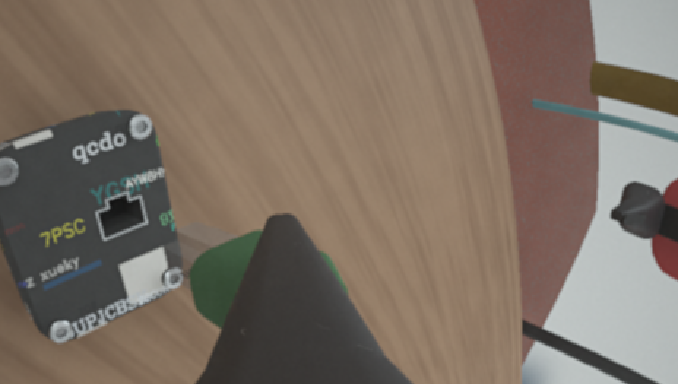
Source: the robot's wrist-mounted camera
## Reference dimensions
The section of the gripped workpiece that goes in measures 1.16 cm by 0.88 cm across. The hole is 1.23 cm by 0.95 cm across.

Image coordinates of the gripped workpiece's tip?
[190, 251]
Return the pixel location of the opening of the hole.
[122, 217]
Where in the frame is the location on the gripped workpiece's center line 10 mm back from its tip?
[218, 264]
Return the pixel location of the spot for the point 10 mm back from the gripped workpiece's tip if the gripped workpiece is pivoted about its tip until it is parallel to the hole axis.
[218, 265]
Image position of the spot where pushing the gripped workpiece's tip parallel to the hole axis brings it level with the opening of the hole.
[122, 217]
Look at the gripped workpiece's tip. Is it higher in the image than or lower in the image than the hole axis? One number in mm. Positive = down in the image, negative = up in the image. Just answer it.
-0.1
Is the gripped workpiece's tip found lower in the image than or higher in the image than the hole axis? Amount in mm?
0.1 mm higher
